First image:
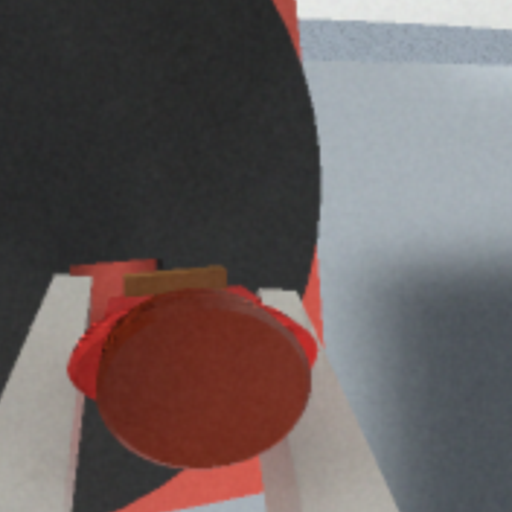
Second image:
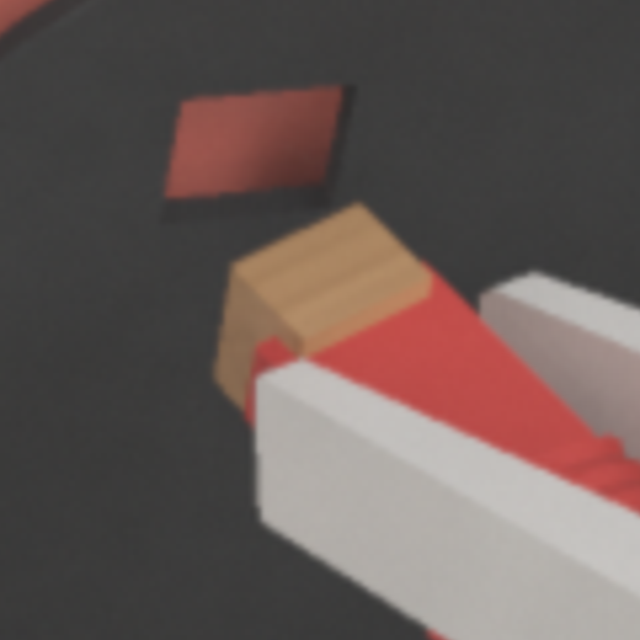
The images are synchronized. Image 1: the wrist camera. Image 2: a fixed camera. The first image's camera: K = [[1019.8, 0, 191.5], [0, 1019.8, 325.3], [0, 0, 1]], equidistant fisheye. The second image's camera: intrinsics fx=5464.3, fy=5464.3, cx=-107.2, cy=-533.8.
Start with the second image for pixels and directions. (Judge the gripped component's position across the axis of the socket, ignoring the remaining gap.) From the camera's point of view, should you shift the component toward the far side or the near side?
The far side

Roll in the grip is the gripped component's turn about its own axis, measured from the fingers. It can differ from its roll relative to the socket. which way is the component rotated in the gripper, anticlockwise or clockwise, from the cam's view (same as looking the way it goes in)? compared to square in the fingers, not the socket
anticlockwise

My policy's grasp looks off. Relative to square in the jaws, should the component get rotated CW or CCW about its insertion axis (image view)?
CW
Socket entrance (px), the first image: (121, 312)
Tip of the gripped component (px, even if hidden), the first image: (175, 317)
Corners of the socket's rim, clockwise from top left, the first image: (69, 266), (162, 258), (170, 356), (78, 368)
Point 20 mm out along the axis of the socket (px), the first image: (181, 316)
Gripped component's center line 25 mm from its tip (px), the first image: (185, 342)
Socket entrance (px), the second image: (258, 155)
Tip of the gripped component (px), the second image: (284, 289)
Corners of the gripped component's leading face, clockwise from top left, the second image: (232, 264), (353, 205), (335, 312), (215, 372)
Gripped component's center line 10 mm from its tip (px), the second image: (365, 371)
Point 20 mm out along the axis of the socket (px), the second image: (325, 347)
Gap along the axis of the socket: 14.3 mm
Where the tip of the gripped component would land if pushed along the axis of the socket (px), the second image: (237, 153)
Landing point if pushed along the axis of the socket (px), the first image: (133, 314)
